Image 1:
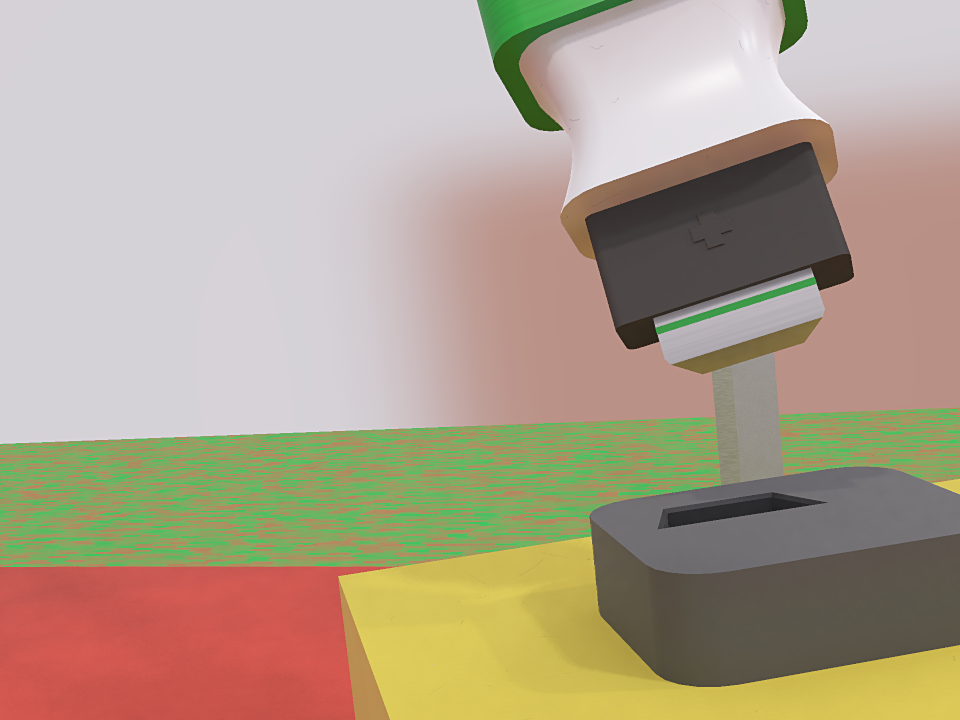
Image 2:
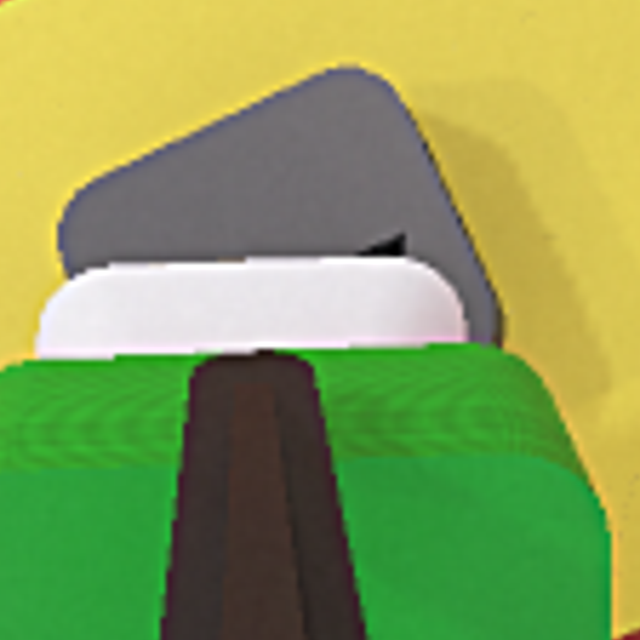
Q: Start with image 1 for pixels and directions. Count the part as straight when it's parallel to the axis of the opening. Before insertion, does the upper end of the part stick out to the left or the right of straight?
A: left
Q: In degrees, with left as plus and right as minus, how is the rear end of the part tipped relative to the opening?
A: +12°
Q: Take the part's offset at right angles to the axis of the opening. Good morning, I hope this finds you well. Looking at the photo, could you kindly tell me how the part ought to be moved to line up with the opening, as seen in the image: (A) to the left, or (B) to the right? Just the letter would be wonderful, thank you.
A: A
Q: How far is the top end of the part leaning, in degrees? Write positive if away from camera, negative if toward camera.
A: +28°
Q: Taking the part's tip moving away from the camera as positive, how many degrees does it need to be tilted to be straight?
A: 28°
